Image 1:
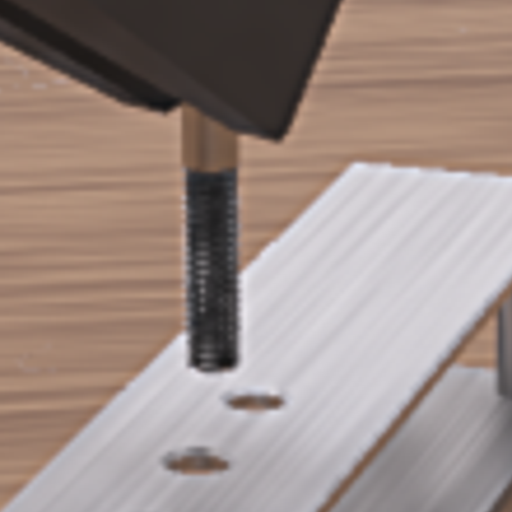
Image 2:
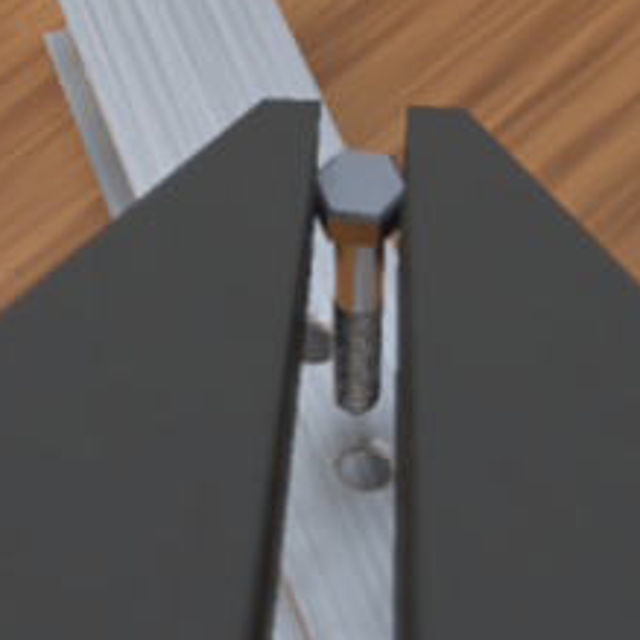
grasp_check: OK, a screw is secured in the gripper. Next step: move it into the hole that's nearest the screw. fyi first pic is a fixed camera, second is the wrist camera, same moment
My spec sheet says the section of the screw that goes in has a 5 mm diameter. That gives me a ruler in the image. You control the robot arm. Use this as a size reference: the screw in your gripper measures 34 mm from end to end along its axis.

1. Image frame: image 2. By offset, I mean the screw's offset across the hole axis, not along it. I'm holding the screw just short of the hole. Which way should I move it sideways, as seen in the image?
Right.
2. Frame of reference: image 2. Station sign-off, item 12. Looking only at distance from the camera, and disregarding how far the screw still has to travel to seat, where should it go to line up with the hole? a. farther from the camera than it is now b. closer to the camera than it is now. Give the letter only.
b
